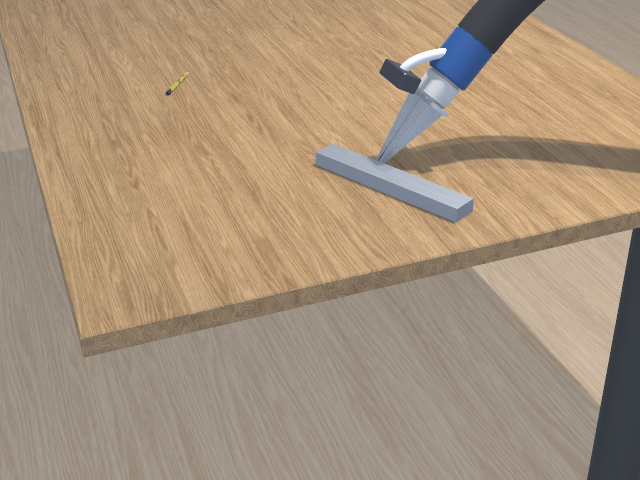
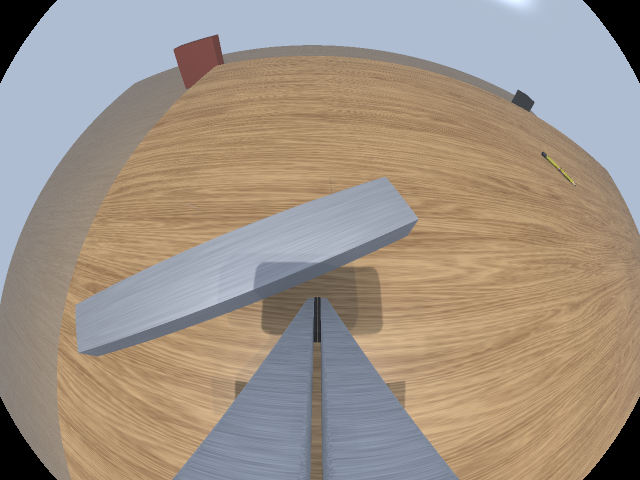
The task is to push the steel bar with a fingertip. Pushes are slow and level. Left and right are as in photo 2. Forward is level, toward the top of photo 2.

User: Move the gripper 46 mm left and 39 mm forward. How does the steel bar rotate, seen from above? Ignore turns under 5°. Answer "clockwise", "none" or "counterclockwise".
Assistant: counterclockwise

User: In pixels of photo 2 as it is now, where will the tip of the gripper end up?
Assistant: (244, 238)

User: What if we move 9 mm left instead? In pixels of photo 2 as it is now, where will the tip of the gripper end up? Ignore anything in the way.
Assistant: (300, 302)

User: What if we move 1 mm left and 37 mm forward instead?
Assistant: (316, 241)

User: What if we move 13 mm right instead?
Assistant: (341, 302)
